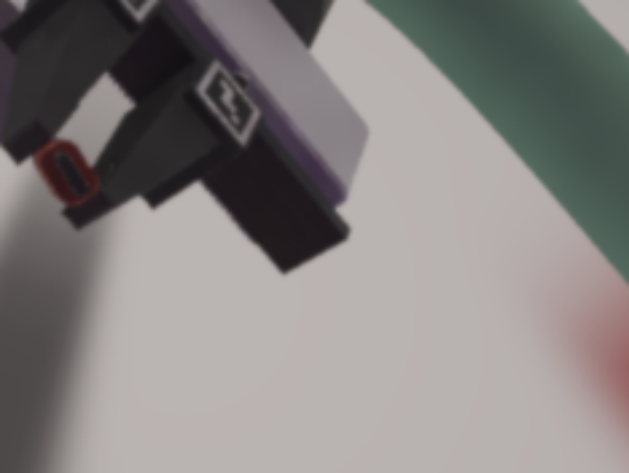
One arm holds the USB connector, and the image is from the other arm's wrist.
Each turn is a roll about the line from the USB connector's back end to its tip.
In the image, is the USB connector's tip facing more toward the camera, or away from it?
toward

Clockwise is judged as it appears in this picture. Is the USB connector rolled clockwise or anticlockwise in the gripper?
clockwise

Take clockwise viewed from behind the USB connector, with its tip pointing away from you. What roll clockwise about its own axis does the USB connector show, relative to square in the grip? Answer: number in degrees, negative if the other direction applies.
-10
